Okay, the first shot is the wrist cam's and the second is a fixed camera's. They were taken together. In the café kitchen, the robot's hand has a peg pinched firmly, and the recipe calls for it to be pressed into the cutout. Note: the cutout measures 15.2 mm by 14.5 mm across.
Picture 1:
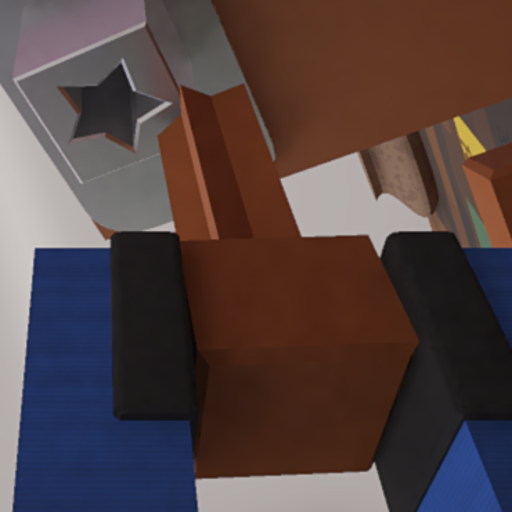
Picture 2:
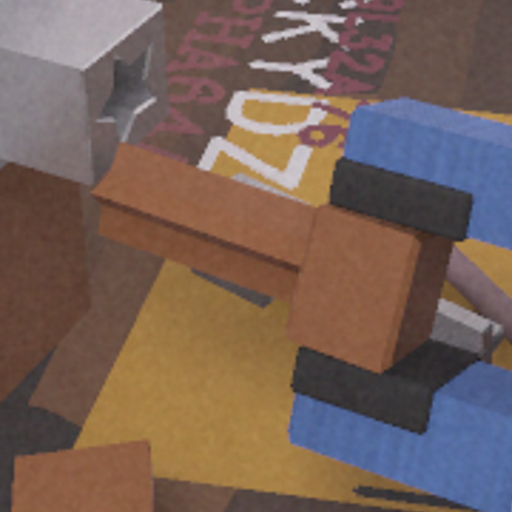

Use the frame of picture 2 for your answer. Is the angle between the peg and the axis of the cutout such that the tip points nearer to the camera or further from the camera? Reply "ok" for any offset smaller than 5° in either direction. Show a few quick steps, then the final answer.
If it were straight, the peg would be seen about 61° from end-on
It's seen about 63° from end-on
Its tail end leans 63 - 61 = 2° further from the camera, so its tip points nearer to the camera
So: ok
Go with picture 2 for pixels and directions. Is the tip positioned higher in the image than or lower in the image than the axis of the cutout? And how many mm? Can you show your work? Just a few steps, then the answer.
Tip at x=117, y=185, cutout at x=129, y=93
Gap along the axis ≈ 1.6 mm
Pushed straight in, it lands at x=108, y=183
Its miss has a component of 91.8 px toward the bottom of the picture
Scale that way ≈ 6.62 px/mm
Offset = 91.8 / 6.62 = 13.9 mm
So: Lower, 13.9 mm
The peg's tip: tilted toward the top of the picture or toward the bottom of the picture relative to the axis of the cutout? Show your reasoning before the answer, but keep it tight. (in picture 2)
Tip at x=117, y=185
50 mm back along its center line: x=414, y=288
If it were straight, that would be at x=413, y=275
The difference has a component of 13.4 px toward the bottom of the picture
At about 7.19 px/mm, that's 13.4 / 7.19 = 1.9 mm
Its tail end leans asin(1.9 / 50) = 2° that way, so its tip points toward the top of the picture
So: Up
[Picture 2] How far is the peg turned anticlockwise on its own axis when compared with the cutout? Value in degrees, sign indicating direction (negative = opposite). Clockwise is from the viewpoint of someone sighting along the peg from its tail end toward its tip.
-26
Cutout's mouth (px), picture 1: x=111, y=110
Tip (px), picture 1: x=208, y=120
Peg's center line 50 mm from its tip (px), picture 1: x=290, y=407
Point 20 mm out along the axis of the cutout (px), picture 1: x=113, y=200
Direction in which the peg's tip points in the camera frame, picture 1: [-0.05, -0.62, 0.78]
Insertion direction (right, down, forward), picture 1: [0.00, -0.65, 0.76]
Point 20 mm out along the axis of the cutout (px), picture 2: x=242, y=124
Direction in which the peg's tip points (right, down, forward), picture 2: [-0.92, -0.24, 0.30]
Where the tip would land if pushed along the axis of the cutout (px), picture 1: x=207, y=114
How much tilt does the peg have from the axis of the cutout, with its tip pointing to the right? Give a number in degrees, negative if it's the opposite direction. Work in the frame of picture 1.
-3
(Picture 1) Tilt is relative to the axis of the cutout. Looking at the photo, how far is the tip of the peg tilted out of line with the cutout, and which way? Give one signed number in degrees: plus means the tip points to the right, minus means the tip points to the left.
-3°
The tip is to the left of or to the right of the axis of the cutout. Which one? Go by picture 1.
Right
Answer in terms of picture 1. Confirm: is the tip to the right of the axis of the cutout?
Yes
